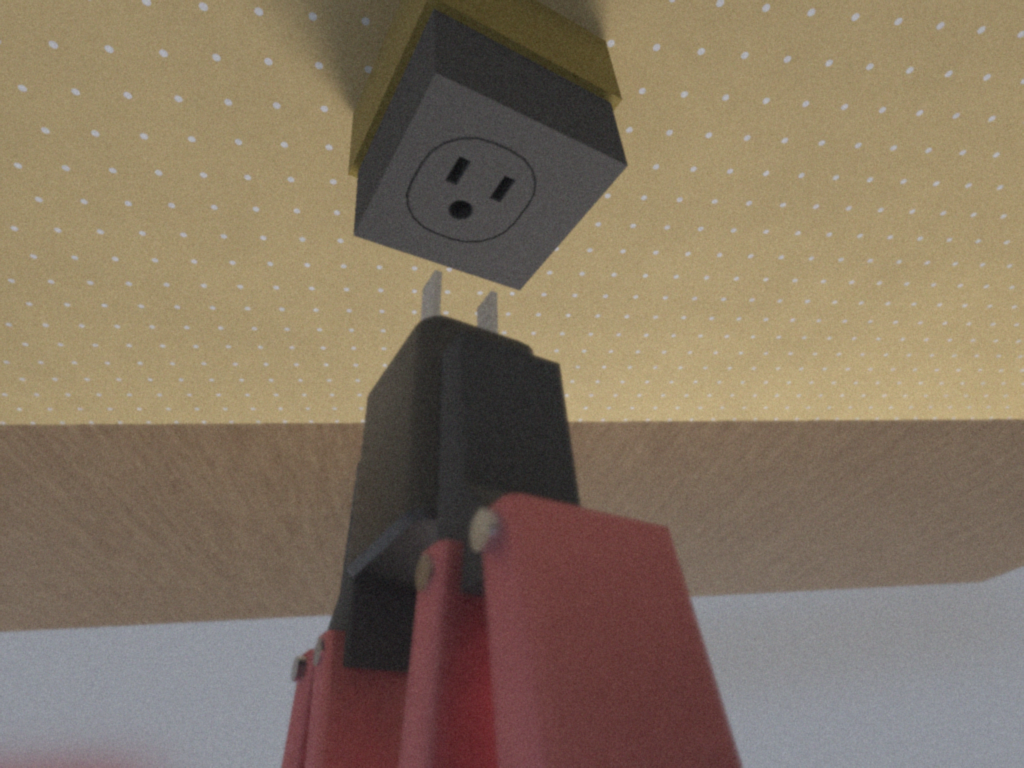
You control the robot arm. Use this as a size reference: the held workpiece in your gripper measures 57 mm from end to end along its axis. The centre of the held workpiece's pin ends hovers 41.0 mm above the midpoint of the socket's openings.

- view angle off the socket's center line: 41.1°
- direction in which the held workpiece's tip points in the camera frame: [-0.03, -0.82, 0.57]

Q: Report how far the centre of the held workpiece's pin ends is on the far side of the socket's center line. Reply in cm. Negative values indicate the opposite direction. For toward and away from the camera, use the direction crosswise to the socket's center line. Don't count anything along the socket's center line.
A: -0.6

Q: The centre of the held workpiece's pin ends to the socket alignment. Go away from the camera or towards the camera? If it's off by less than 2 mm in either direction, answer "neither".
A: away

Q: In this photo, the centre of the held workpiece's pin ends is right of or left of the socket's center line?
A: left

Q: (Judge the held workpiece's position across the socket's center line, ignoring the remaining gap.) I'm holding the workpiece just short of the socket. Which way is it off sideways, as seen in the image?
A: Left.
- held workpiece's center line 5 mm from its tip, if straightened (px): x=450, y=322
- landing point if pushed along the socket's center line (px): x=444, y=176
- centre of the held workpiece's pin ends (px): x=449, y=304
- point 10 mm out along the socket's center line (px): x=472, y=221
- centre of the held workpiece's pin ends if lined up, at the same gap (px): x=479, y=320
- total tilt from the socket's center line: 3.9°
